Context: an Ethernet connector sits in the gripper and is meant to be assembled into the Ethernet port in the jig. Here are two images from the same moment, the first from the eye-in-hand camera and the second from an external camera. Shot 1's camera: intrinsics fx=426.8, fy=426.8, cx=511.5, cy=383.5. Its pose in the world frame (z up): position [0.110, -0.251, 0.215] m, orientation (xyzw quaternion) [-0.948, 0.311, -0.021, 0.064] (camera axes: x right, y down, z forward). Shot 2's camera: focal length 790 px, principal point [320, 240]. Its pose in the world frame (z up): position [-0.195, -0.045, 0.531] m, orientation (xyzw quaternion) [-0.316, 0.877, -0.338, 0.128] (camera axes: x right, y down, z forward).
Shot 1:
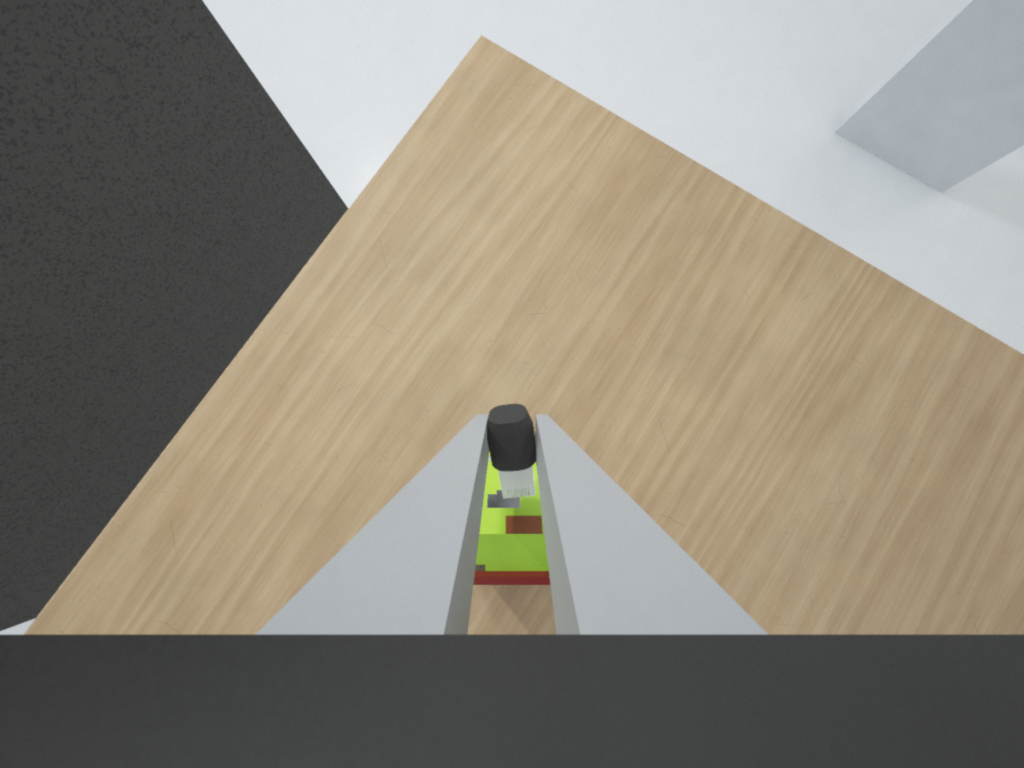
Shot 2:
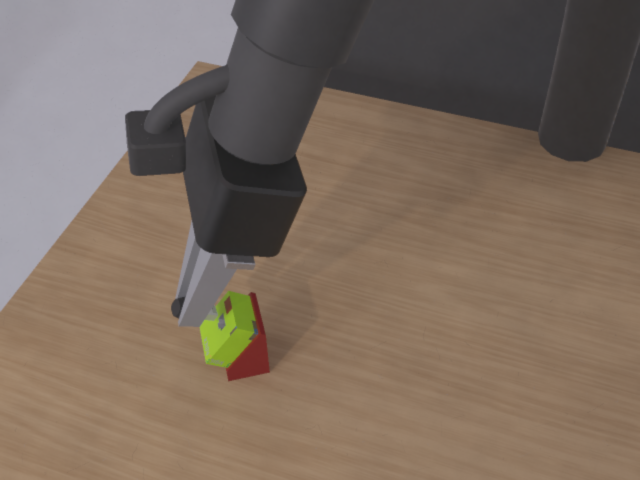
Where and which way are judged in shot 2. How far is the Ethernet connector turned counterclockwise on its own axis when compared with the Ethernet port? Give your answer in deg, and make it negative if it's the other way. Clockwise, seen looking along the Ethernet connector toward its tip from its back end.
0

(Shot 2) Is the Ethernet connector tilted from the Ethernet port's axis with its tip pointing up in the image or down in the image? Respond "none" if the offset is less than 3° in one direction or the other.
Up

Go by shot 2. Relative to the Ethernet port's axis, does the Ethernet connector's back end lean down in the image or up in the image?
Down

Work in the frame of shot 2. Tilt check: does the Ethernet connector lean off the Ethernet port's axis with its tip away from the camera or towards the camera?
Away

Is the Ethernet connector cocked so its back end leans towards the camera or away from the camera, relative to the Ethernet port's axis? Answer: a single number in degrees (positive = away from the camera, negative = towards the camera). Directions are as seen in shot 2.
-4

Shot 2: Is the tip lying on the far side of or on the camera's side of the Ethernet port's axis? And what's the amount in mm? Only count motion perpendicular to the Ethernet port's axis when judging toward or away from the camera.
Far side, 2.4 mm

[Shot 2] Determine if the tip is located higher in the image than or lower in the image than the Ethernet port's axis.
Higher

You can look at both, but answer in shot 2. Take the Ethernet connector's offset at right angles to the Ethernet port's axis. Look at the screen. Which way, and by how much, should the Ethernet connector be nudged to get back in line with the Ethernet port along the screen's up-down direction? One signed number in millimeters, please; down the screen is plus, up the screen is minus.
+5.8 mm

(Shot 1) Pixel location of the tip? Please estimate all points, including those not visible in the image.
[519, 491]

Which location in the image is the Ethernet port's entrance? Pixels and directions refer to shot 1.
[503, 501]

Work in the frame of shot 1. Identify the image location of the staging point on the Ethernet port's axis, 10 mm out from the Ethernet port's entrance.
[503, 480]

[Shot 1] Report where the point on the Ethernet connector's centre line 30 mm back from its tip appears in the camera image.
[508, 422]

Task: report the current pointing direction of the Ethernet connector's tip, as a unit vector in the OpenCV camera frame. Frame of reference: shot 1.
[0.12, 0.87, 0.47]

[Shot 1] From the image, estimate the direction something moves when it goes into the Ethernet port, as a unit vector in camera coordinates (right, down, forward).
[0.00, 0.88, 0.48]

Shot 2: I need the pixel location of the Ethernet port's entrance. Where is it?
[222, 321]

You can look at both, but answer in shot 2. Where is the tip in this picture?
[214, 312]

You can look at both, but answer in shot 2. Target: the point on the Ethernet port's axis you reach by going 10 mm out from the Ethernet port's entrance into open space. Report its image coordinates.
[210, 319]

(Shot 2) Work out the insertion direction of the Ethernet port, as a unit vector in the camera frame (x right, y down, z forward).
[0.79, 0.25, 0.56]

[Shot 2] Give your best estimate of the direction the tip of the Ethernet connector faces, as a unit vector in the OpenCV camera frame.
[0.76, 0.16, 0.63]

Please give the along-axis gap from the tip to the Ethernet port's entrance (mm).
7.2 mm

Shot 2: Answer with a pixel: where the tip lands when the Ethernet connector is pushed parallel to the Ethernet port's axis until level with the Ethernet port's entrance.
[222, 314]

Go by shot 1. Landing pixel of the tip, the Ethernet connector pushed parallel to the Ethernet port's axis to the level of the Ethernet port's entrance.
[519, 505]

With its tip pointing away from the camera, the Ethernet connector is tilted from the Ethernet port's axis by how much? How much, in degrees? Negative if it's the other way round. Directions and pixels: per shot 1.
-1
